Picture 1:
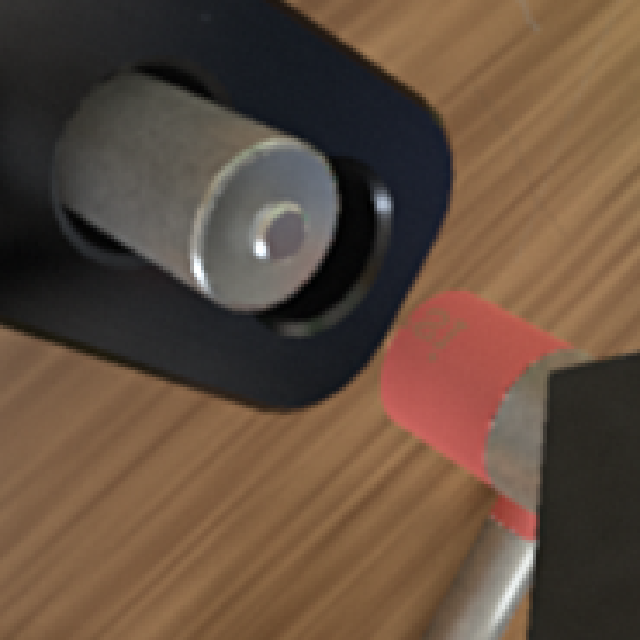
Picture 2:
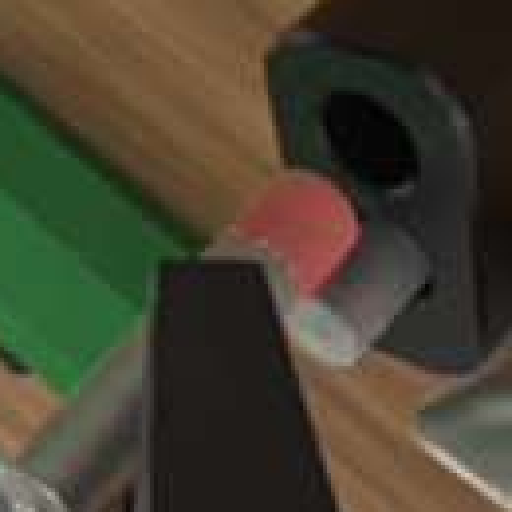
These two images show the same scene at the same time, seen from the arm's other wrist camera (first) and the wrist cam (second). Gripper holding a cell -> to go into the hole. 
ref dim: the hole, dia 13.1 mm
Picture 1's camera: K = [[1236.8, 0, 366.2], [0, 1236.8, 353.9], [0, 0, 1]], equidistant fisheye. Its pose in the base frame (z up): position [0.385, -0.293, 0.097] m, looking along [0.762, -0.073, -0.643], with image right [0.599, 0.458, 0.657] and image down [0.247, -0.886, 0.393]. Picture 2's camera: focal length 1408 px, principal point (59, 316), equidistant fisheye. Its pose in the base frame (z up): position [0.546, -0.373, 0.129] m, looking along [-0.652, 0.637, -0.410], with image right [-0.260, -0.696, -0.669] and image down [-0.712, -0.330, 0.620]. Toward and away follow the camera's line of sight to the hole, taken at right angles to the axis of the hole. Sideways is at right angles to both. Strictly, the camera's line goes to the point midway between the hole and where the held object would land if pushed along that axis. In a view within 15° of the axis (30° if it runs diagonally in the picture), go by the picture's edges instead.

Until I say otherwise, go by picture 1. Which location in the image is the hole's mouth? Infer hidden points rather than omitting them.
(319, 247)
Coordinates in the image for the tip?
(434, 358)
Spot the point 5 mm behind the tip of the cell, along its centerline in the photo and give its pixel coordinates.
(483, 387)
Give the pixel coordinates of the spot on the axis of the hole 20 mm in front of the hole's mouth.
(514, 351)
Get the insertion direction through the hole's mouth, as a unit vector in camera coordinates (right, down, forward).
[-0.66, -0.39, 0.64]
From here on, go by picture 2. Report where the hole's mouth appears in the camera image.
(365, 143)
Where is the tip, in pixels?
(317, 207)
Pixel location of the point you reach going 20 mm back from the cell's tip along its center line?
(200, 334)
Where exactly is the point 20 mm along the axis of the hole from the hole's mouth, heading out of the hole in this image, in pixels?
(256, 252)
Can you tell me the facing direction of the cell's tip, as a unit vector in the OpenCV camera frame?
[0.65, -0.65, 0.39]
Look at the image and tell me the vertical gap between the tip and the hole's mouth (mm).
13.1
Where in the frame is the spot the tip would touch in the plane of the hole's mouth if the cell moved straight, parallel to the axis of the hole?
(386, 137)
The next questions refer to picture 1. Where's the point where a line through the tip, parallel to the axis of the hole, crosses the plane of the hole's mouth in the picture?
(316, 290)
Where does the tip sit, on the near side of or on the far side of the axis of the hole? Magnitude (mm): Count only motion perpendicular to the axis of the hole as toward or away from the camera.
2.0 mm to the far side
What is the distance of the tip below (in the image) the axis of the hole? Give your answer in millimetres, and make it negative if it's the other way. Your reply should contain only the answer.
3.0
